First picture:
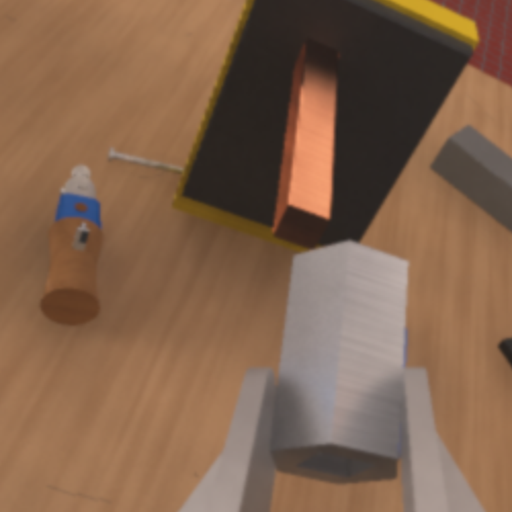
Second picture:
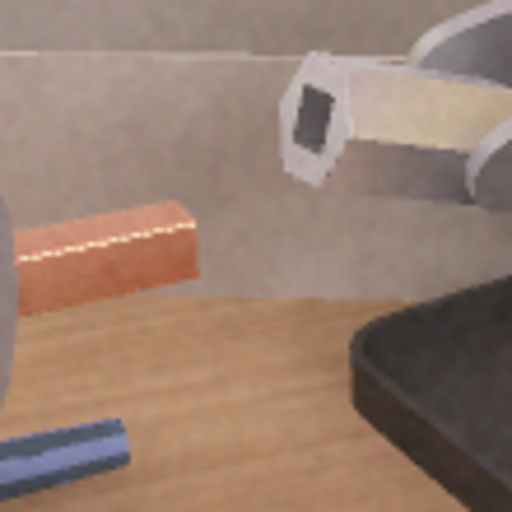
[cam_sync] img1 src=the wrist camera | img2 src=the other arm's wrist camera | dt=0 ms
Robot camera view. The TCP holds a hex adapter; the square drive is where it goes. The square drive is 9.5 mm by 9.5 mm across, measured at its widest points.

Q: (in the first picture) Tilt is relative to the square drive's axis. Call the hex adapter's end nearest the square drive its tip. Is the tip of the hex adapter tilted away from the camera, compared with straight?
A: No

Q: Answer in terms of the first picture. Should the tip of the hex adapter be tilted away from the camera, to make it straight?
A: Yes

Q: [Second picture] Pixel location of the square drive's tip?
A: (187,238)

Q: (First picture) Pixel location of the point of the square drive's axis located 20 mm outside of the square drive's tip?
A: (295,293)

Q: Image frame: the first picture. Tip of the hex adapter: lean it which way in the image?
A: Left

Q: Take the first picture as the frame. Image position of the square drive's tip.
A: (301,227)

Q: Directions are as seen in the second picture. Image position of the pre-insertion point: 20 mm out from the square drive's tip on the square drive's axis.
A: (308,212)

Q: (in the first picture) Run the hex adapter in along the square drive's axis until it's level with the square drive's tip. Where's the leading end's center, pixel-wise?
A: (353,193)

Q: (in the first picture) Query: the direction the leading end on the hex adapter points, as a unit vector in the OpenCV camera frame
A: [0.07, -0.89, 0.45]

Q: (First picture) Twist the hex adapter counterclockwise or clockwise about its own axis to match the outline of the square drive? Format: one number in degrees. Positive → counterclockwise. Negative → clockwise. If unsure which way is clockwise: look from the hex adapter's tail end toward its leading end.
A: 5

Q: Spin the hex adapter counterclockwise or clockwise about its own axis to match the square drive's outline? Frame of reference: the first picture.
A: Counterclockwise

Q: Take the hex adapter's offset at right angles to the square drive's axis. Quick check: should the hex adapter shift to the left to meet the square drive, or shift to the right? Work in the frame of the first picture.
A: It should shift to the left.

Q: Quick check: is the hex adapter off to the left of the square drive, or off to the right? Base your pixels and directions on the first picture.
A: It's off to the right.

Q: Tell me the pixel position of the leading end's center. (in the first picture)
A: (352,273)

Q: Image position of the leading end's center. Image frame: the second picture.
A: (312,119)

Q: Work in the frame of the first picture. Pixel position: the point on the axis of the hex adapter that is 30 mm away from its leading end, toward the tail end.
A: (337,432)

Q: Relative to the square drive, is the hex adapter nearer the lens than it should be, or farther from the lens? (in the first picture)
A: Nearer

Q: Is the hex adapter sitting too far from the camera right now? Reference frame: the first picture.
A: No

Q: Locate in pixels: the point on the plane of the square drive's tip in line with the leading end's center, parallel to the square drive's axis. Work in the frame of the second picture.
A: (168,146)

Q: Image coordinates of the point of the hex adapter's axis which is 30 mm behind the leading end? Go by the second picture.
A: (462,138)

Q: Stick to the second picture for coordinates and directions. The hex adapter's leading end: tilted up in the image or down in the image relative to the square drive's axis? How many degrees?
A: Up, 15°

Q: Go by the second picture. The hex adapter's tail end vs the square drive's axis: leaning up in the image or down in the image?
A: Down
